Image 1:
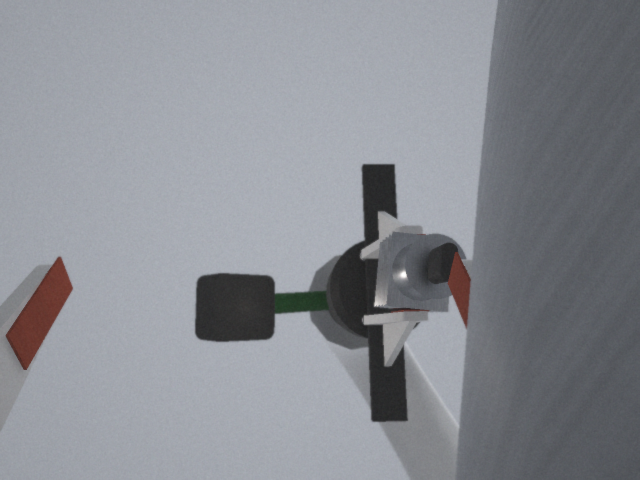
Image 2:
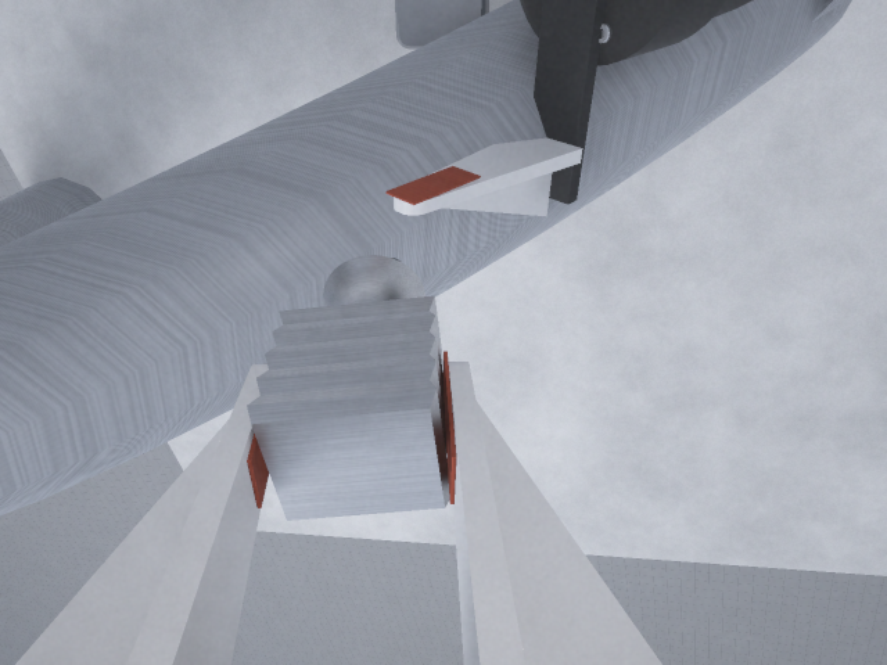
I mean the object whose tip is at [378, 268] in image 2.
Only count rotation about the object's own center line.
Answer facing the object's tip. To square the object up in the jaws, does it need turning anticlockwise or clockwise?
Anticlockwise
